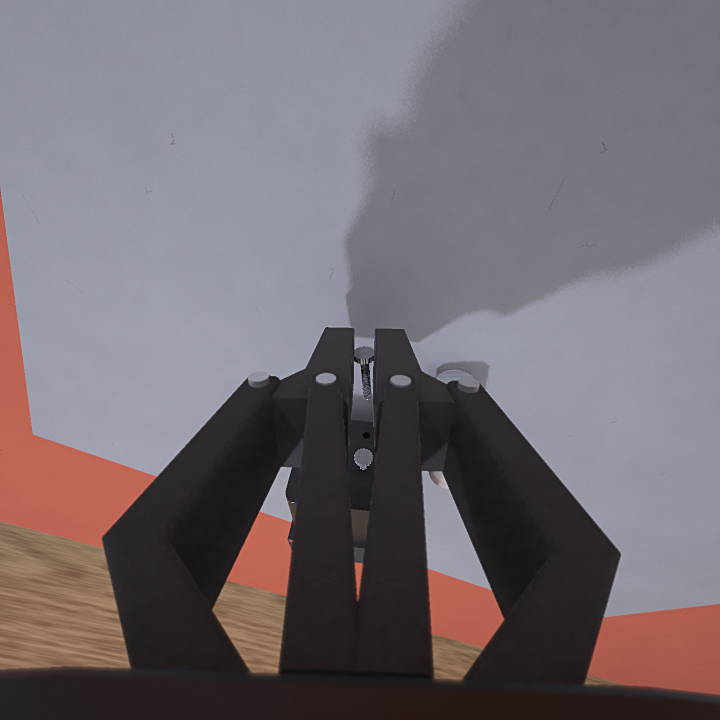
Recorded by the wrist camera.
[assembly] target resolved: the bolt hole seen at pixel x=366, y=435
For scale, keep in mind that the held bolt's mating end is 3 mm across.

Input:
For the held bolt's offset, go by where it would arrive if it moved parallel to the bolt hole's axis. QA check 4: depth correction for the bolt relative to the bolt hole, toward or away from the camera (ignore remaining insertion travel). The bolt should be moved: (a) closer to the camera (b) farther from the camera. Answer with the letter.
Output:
b
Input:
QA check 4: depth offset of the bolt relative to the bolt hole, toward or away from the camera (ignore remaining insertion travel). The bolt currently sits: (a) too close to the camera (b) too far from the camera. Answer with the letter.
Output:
a
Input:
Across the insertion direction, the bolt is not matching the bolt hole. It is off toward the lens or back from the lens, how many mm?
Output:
Toward the lens, 5.8 mm.
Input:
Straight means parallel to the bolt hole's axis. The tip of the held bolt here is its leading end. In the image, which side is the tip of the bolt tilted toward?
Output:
Right
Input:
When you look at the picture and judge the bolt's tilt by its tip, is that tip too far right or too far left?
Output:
The tip is too far right.
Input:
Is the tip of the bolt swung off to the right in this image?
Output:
Yes.
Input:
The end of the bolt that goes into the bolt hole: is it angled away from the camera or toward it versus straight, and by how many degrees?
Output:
Toward the camera, 5.2°
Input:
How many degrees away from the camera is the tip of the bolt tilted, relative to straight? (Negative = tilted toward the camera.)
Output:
-5.2°
